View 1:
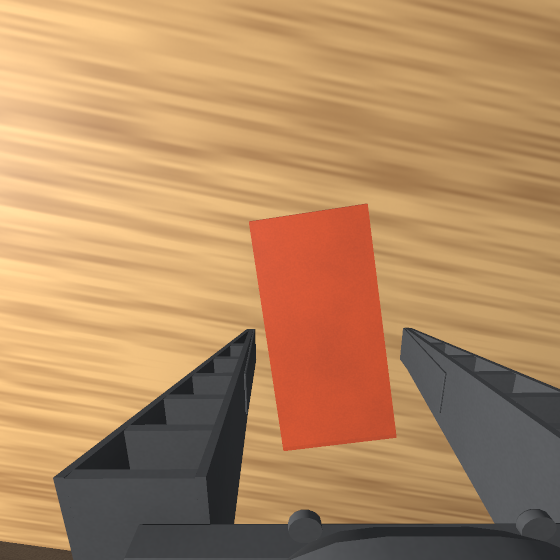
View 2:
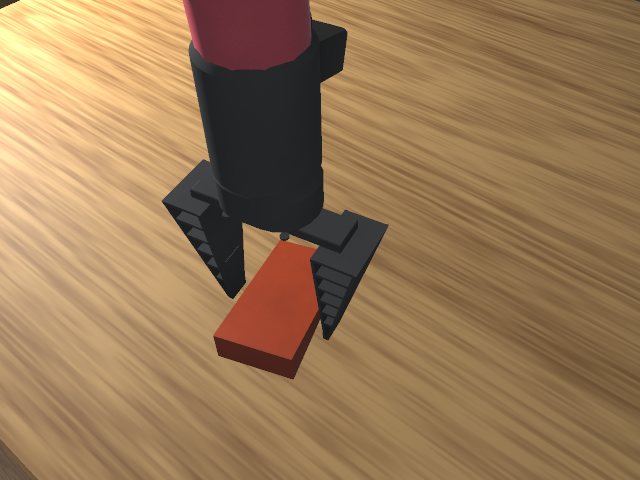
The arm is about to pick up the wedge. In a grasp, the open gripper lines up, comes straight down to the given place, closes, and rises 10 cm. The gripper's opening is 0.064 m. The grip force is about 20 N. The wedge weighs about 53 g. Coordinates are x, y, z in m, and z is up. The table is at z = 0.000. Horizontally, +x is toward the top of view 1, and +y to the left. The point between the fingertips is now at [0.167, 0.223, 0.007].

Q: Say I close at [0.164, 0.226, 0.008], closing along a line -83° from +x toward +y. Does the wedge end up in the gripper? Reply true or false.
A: true
